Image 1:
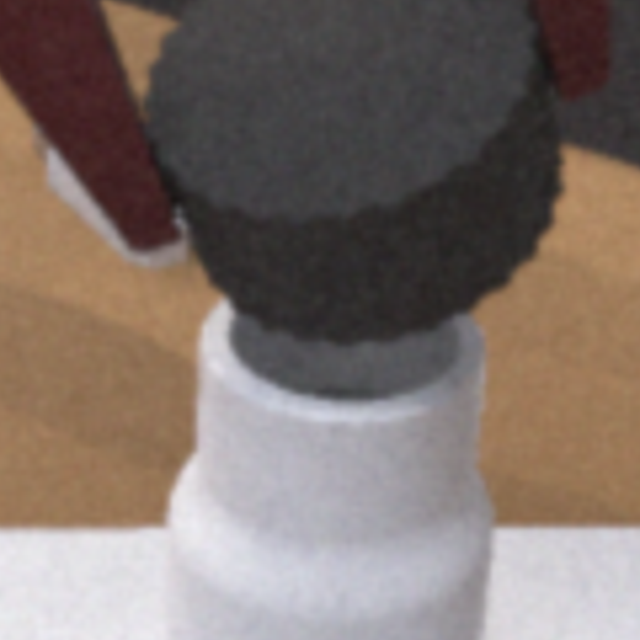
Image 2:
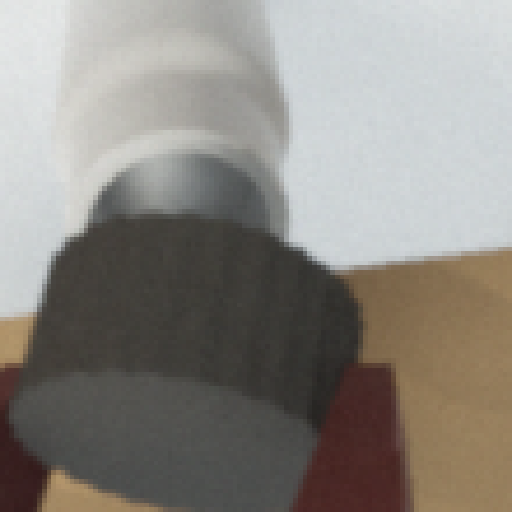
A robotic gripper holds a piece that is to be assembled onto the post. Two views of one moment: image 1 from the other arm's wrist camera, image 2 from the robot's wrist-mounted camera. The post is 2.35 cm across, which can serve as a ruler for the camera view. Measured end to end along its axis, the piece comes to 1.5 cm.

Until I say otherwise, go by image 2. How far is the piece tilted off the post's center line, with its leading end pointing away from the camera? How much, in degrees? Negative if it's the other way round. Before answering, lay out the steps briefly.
If it were straight, the piece would be seen about 40° from end-on
It's seen about 61° from end-on
Its tail end leans 61 - 40 = 21° farther from the camera, so its leading end points closer to the camera
=> -21
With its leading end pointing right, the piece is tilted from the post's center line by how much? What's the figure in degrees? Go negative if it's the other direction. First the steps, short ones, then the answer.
Leading end at [204, 307]
10 mm back along its center line: [185, 403]
If it were straight, that would be at [213, 380]
The difference has a component of 30.6 px left
At about 11.2 px/mm, that's 30.6 / 11.2 = 2.7 mm
Its tail end leans asin(2.7 / 10) = 16° that way, so its leading end points right
=> +16
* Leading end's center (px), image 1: [377, 192]
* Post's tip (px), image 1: [345, 336]
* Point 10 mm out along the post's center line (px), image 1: [352, 229]
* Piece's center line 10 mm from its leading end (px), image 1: [351, 108]
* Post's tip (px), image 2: [178, 231]
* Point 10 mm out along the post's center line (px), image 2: [183, 292]
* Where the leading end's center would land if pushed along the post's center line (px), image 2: [195, 225]
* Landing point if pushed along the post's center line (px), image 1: [367, 333]
